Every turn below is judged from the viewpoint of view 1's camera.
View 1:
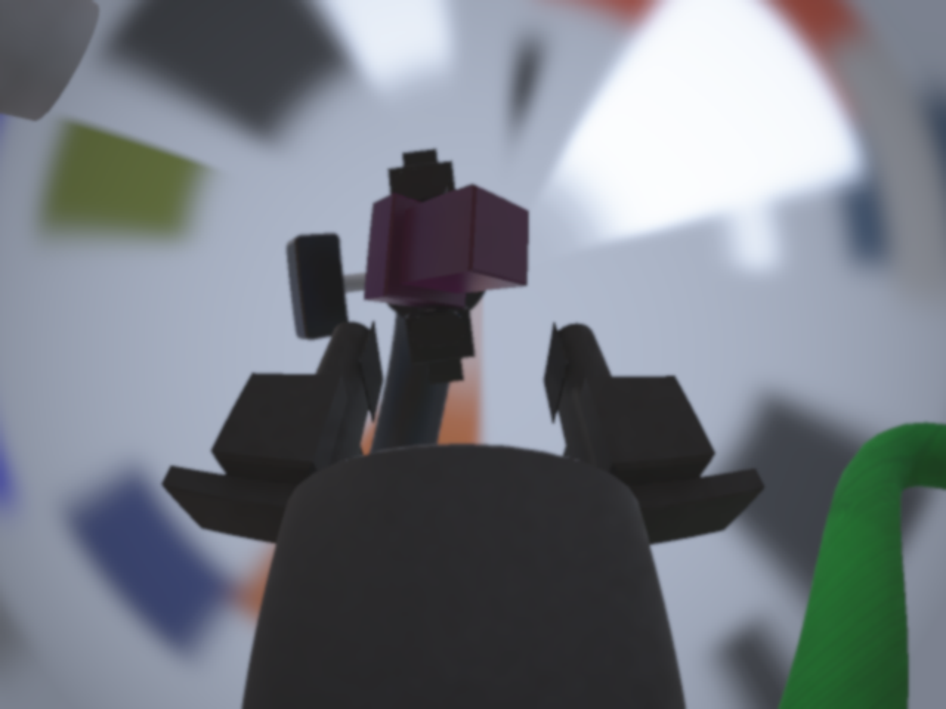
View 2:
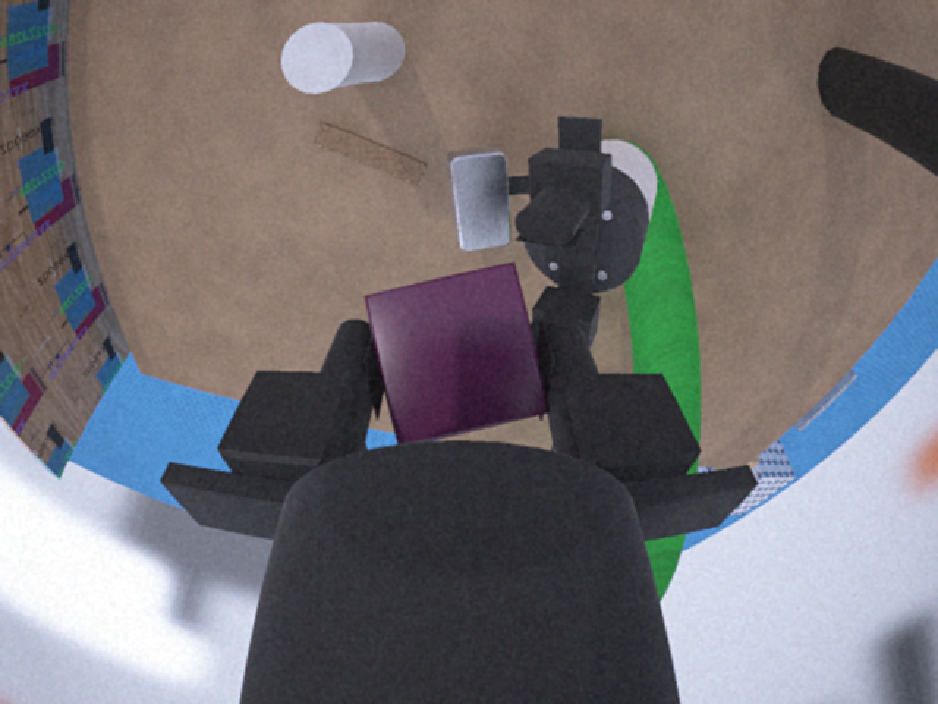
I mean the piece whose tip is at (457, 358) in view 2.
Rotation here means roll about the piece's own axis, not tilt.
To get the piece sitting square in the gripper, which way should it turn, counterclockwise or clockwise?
Counterclockwise
